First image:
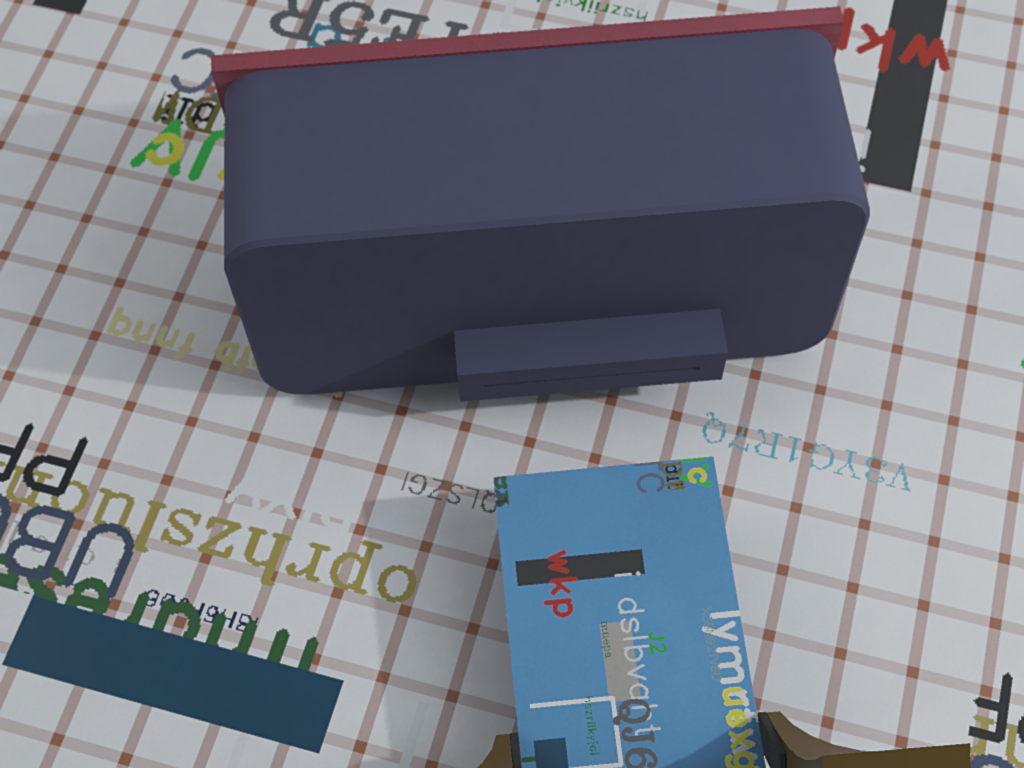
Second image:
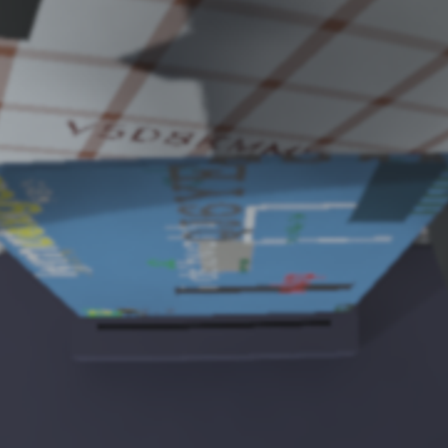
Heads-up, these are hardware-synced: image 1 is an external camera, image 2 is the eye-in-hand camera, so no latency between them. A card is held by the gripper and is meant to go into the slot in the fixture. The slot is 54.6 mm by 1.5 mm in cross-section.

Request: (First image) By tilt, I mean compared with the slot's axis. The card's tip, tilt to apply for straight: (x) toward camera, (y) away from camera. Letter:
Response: y
